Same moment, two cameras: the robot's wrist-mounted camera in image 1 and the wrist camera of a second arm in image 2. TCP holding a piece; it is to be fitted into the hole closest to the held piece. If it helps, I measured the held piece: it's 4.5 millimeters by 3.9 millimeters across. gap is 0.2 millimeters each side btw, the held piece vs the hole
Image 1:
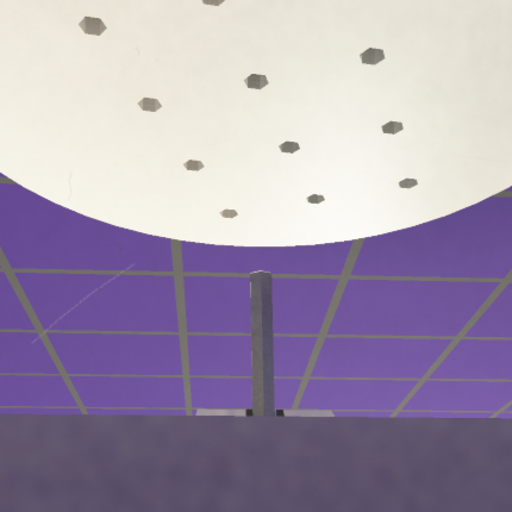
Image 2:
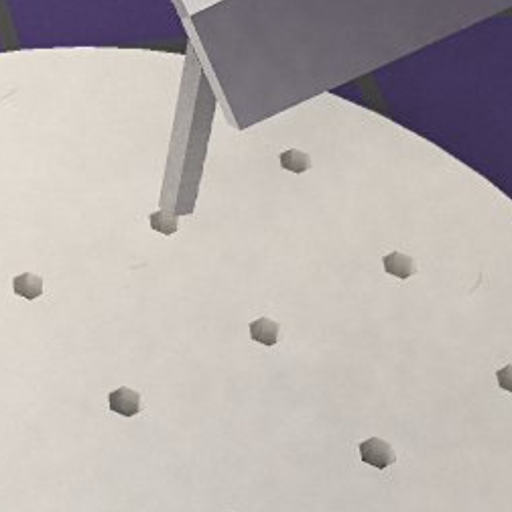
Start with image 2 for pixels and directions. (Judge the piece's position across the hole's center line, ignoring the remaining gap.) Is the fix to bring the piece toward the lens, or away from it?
Away from the lens, 0.7 mm.

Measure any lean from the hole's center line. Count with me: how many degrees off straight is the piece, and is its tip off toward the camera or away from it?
2 degrees, away from the camera.

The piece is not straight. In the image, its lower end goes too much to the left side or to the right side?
right

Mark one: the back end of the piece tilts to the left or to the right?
left

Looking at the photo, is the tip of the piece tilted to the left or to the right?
To the right.

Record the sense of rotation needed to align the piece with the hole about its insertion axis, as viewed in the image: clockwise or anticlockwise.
anticlockwise
